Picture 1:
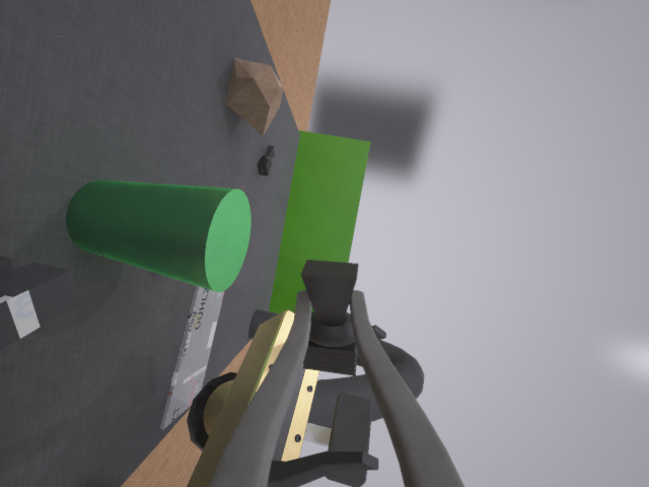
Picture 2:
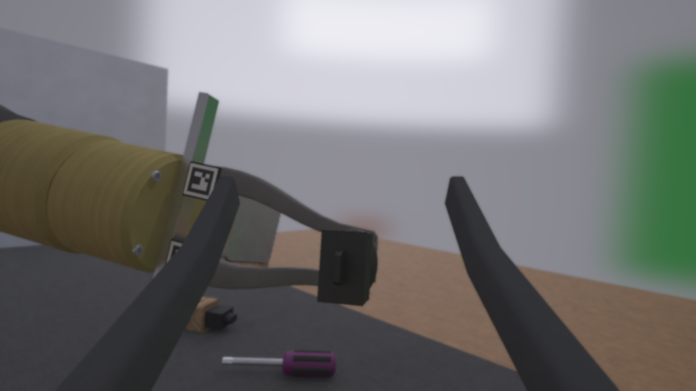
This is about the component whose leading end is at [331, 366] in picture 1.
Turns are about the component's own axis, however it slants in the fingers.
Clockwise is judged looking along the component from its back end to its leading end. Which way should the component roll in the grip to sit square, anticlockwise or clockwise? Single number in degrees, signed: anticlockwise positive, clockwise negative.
10

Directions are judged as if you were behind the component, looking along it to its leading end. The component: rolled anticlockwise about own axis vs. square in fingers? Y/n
No

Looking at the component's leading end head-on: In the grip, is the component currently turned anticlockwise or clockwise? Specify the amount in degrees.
10° anticlockwise

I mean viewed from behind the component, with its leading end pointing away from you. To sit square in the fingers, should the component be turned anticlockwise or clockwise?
Anticlockwise
